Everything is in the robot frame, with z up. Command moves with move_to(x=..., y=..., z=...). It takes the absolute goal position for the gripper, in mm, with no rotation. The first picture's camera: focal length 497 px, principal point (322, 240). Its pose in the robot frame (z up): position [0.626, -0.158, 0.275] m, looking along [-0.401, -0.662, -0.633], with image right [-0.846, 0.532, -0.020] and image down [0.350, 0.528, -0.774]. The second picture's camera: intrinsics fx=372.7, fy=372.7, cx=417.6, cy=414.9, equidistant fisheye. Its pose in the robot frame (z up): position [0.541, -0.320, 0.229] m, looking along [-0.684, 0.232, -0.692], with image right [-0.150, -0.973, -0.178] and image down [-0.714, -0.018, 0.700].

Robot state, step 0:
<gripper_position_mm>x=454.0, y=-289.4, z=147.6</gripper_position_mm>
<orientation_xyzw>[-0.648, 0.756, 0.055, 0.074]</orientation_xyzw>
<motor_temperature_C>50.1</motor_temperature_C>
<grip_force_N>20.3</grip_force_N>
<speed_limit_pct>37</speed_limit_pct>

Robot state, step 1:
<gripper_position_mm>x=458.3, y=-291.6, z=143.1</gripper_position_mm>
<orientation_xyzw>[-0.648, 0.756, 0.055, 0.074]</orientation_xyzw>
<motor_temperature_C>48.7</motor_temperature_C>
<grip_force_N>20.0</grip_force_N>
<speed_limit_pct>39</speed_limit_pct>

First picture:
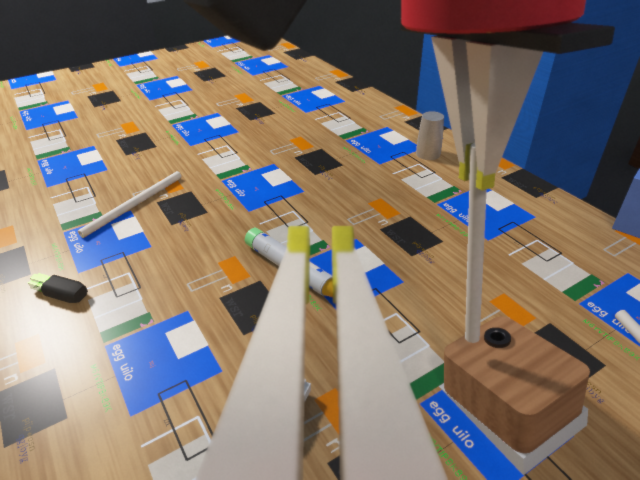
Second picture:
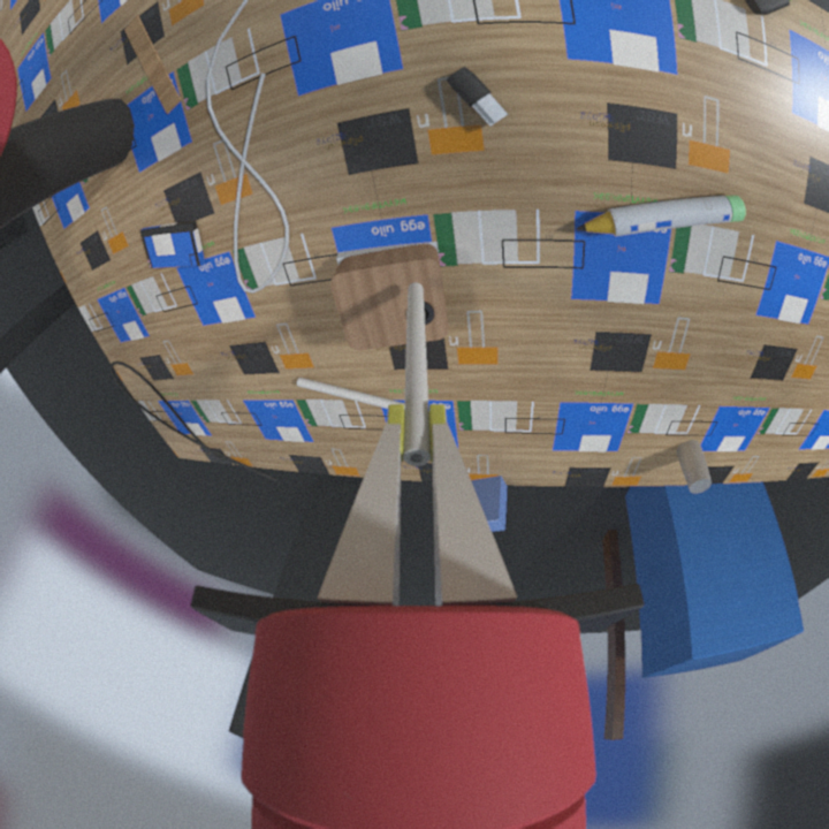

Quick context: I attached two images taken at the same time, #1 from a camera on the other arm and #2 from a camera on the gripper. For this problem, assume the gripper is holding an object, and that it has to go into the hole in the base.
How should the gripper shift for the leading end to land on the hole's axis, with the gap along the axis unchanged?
move_to(x=436.3, y=-292.0, z=143.0)
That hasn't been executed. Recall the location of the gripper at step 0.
x=454.0, y=-289.4, z=147.6
